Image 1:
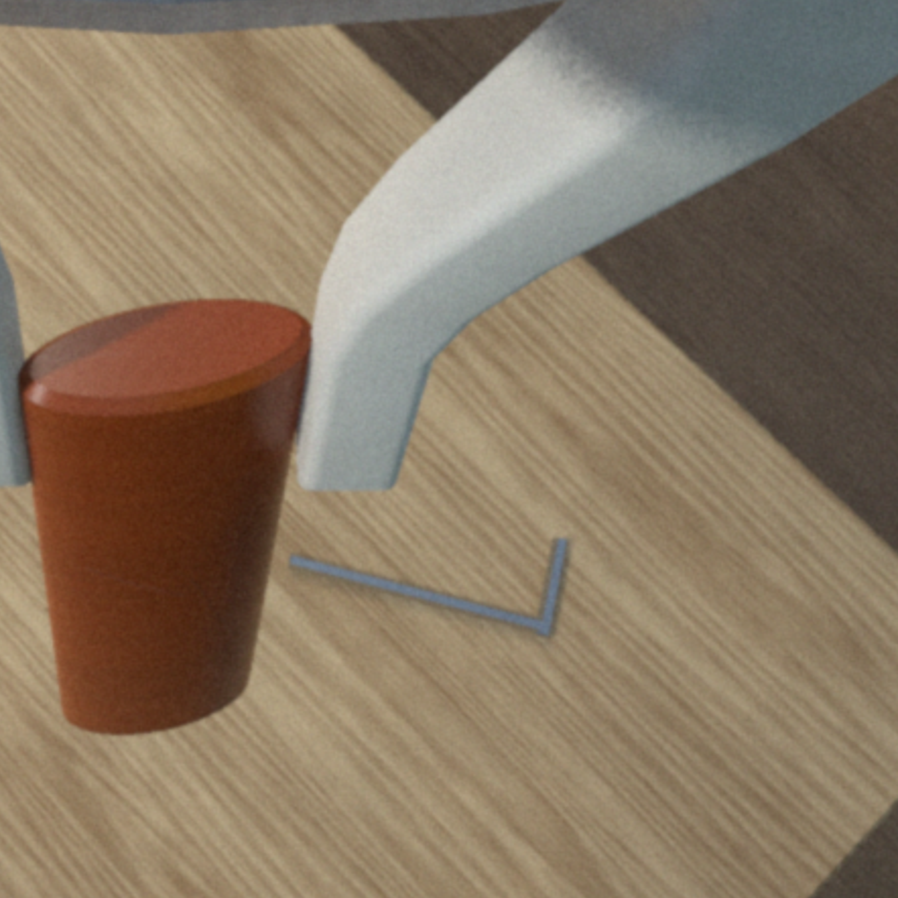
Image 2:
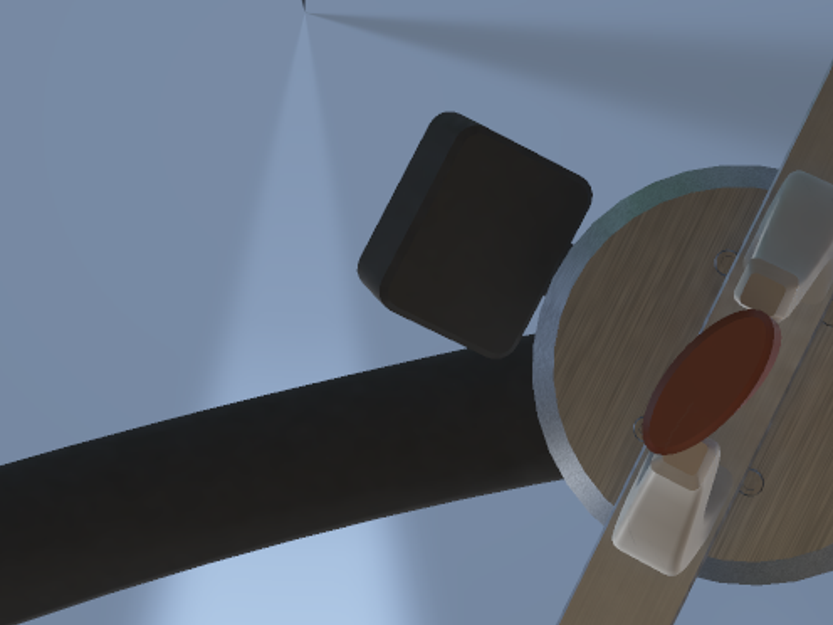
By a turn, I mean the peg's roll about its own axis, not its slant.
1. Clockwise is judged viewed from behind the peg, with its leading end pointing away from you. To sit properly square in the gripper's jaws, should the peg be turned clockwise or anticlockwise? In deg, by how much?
clockwise, 14.0°
